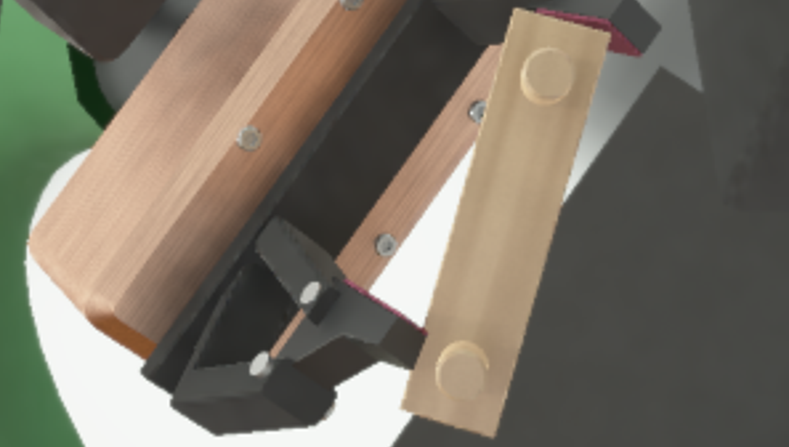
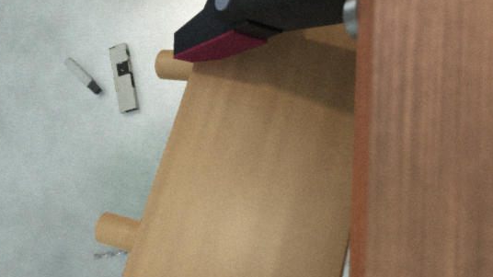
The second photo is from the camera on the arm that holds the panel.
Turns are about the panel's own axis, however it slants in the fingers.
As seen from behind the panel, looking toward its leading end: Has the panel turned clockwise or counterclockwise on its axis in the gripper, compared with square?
clockwise
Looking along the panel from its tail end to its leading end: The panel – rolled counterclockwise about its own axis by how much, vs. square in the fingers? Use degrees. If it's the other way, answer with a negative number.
-19.2
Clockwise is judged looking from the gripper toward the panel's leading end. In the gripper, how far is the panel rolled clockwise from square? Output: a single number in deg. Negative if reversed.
19.2
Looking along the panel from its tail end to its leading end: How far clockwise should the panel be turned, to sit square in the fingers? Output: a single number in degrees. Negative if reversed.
-19.2
